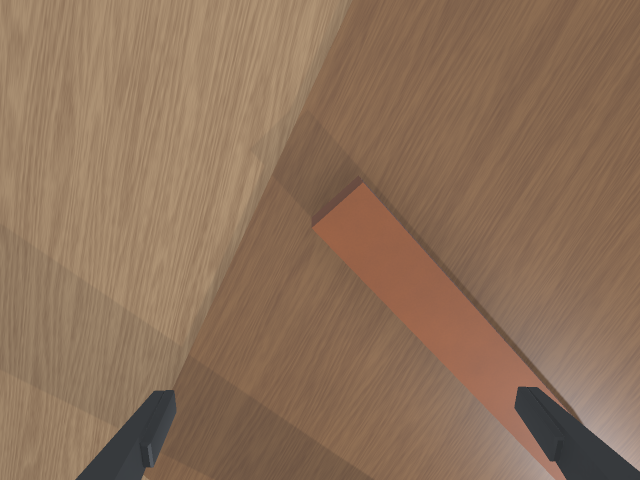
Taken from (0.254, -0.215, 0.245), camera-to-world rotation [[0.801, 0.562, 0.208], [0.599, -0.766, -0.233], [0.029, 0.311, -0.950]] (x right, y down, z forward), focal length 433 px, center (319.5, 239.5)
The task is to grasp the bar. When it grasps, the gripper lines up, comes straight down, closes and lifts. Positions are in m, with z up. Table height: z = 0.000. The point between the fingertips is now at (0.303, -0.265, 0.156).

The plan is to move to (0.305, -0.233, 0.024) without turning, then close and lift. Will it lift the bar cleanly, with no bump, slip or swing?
No.
